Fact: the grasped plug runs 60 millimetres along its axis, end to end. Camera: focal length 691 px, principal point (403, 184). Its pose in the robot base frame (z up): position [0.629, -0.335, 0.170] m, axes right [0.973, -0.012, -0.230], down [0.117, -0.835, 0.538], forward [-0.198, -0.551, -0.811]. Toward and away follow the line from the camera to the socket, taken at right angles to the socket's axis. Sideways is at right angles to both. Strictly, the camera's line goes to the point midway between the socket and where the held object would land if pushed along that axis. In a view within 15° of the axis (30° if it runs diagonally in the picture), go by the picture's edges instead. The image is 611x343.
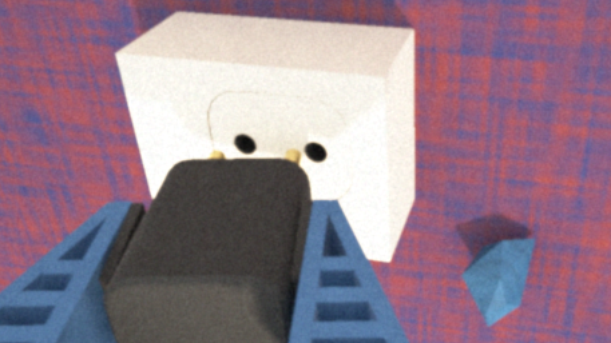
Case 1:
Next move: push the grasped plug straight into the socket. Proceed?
No. Swing the grasped plug's back end 11 degrees left and 9 degrees to the far side, pivoting on its tip. Move the grasped plug 3.6 mm right and 4.3 mm to the near side. Then push it straight in.
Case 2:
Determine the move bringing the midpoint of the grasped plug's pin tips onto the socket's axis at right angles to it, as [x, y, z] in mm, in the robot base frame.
[5.5, 1.2, 0.0]
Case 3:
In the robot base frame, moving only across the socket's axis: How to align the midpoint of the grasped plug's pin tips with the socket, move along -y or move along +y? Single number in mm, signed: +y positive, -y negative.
1.2
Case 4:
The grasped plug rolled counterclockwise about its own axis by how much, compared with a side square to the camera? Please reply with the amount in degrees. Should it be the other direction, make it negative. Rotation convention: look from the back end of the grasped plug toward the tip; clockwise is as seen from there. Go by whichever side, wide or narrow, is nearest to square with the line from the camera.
23
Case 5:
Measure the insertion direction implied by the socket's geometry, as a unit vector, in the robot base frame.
[0.00, 0.00, -1.00]
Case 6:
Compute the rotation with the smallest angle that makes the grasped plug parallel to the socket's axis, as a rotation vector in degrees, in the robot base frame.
[0, -14, 0]
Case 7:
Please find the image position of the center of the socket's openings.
(280, 148)
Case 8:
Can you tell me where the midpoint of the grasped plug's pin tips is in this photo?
(255, 155)
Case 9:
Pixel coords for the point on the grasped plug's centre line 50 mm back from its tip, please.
(210, 289)
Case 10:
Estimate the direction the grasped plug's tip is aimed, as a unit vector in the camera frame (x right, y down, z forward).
[-0.01, -0.55, 0.84]
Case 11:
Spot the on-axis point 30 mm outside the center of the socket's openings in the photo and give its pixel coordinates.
(228, 216)
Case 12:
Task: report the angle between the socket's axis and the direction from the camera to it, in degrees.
38 degrees
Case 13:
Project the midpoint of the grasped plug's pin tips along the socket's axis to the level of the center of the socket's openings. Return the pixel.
(260, 150)
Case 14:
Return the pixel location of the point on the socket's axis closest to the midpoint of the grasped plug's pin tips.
(275, 154)
